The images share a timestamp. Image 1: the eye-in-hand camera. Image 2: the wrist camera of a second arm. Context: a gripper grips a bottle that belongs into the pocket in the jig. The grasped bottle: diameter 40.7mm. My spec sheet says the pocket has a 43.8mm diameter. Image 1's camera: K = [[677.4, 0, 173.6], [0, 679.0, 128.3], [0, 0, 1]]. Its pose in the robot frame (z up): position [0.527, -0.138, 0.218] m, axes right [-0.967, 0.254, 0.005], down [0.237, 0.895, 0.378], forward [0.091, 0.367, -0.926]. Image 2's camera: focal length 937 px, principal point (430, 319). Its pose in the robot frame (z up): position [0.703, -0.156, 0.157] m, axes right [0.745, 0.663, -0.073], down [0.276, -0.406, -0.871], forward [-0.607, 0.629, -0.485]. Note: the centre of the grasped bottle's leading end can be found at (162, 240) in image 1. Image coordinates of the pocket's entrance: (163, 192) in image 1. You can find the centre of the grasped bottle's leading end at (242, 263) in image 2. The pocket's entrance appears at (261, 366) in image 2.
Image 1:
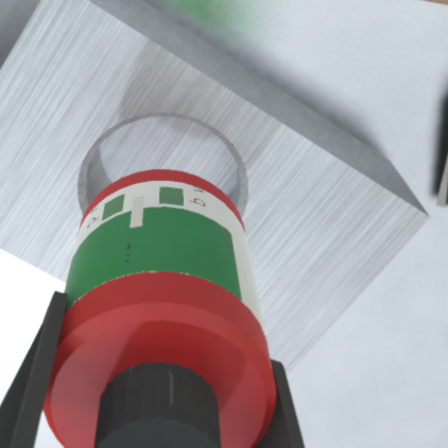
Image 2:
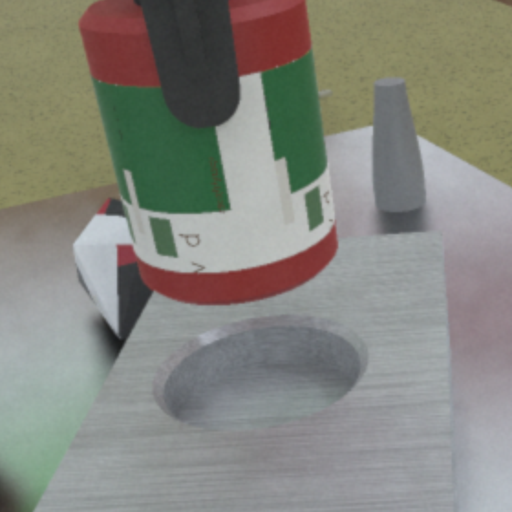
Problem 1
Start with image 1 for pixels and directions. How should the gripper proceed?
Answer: It's lined up and straight, so push it straight in.
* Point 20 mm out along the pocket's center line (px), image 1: (162, 229)
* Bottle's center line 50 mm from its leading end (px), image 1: (158, 392)
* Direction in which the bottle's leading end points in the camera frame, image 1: [-0.01, -0.38, 0.93]
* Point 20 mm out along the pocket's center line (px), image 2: (246, 286)
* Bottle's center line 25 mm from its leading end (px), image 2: (220, 148)
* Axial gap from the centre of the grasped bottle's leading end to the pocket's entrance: 25 mm
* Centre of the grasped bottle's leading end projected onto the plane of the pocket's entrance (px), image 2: (261, 366)
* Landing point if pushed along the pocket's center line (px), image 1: (163, 192)
